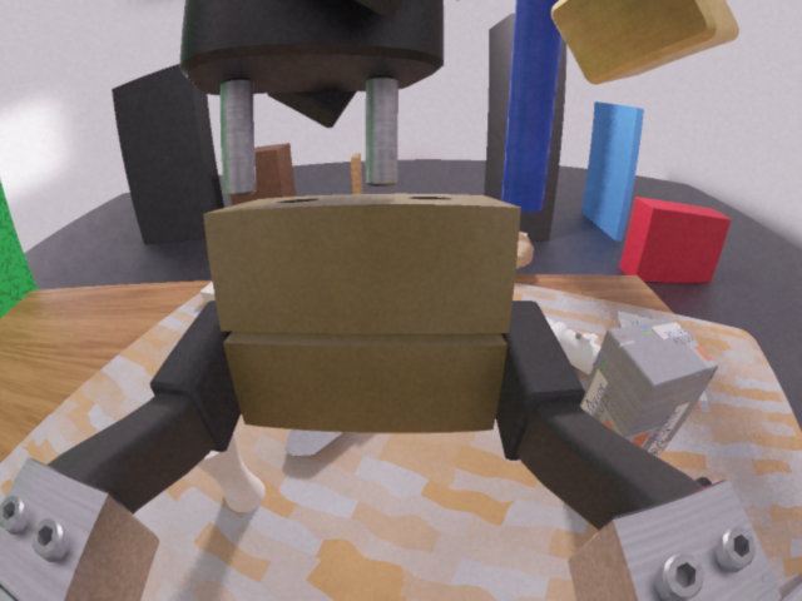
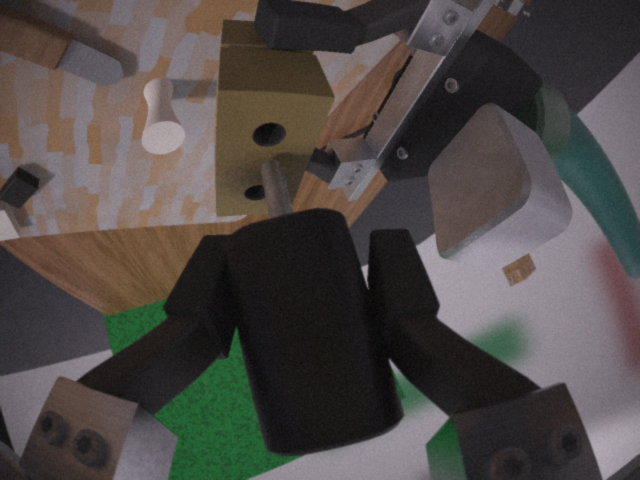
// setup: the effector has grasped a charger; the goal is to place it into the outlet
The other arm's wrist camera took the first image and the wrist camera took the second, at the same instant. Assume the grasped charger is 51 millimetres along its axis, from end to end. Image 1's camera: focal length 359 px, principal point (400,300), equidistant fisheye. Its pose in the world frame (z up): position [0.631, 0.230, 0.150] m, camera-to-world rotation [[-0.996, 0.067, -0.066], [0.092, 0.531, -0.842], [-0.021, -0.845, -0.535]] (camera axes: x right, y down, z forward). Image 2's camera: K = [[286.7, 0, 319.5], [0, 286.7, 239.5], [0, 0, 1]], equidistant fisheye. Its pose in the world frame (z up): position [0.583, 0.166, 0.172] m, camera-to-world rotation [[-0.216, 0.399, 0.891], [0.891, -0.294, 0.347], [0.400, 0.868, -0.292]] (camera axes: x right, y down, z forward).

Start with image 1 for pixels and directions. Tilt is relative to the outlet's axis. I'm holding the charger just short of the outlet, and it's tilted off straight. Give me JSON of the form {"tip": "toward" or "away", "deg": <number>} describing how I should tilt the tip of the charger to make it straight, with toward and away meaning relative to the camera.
{"tip": "toward", "deg": 2}
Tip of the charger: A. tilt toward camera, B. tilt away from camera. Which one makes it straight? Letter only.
A
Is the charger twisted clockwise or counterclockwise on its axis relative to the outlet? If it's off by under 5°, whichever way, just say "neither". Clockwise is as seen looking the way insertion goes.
Counterclockwise
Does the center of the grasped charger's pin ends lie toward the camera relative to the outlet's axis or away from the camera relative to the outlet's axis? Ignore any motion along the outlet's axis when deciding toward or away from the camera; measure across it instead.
Toward
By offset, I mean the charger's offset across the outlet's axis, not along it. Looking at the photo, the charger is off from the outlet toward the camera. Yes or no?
Yes
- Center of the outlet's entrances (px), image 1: (362,198)
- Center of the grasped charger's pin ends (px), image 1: (312,189)
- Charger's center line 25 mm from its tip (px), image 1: (313,10)
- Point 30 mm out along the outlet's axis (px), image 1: (363,2)
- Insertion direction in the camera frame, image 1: [0.00, 0.94, 0.35]
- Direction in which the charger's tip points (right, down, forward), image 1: [-0.01, 0.93, 0.37]
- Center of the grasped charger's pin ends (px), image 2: (278,190)
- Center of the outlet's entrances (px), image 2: (262,167)
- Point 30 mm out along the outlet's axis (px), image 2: (286,307)
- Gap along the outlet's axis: 1.8 mm
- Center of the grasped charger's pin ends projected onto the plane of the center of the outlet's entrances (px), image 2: (277,184)
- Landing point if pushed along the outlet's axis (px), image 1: (312,202)
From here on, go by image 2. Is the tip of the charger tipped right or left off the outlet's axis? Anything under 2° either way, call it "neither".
neither
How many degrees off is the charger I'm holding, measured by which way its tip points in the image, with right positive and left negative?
-2°
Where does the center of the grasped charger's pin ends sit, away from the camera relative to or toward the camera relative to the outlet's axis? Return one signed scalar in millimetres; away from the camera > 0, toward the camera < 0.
+7.1
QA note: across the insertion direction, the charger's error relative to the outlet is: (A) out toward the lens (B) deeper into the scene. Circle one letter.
B
